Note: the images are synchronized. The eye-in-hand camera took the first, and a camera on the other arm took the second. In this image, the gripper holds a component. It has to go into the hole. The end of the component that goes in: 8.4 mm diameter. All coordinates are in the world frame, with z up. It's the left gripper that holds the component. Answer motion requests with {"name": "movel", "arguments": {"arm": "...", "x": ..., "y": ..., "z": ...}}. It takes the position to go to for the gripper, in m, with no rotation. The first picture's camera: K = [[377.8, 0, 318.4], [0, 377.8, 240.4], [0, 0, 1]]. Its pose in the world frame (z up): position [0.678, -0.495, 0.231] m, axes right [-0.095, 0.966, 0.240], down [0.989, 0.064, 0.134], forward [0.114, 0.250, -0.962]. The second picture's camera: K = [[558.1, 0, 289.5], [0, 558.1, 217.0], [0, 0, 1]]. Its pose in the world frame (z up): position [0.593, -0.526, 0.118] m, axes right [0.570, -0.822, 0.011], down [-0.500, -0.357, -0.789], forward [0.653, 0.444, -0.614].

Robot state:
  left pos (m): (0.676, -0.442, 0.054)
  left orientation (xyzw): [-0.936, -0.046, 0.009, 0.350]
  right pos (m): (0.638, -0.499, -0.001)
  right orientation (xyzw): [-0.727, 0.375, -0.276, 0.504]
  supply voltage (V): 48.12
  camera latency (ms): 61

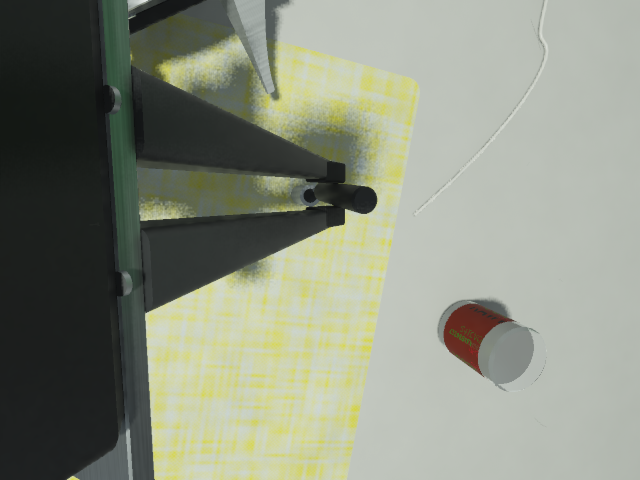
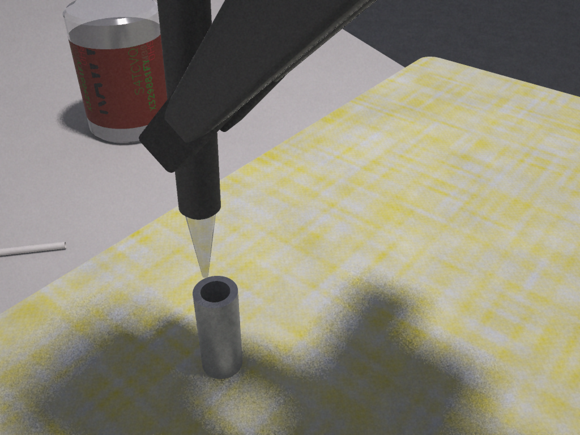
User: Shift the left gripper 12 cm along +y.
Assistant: {"name": "movel", "arguments": {"arm": "left", "x": 0.676, "y": -0.322, "z": 0.054}}
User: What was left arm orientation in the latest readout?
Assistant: [-0.936, -0.046, 0.009, 0.350]
